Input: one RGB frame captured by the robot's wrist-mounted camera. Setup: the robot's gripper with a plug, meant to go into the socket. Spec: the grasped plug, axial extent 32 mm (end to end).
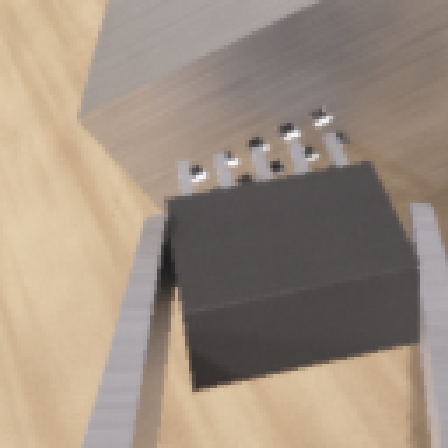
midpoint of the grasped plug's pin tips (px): (258, 167)
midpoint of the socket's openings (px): (266, 156)
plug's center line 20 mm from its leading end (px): (286, 261)
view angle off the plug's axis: 35 degrees
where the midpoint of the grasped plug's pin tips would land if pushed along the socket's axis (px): (259, 147)

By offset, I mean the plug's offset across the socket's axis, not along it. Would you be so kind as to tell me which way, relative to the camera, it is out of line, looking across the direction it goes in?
Toward the camera

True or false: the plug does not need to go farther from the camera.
False

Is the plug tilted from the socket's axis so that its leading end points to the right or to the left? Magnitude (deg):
left, 11 degrees

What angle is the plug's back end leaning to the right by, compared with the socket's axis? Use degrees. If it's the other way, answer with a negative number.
11

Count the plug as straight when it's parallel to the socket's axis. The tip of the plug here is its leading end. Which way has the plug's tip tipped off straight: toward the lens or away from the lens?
Away from the lens, by 11°.

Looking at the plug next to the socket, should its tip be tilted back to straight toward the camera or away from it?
Its tip should be tilted back toward the camera.

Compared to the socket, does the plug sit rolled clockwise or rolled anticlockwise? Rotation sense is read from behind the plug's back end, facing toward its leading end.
clockwise

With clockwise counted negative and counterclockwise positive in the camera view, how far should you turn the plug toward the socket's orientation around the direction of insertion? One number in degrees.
+28°

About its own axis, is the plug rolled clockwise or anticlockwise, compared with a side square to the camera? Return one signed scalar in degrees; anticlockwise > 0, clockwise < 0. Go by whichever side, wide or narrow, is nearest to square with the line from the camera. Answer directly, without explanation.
-9
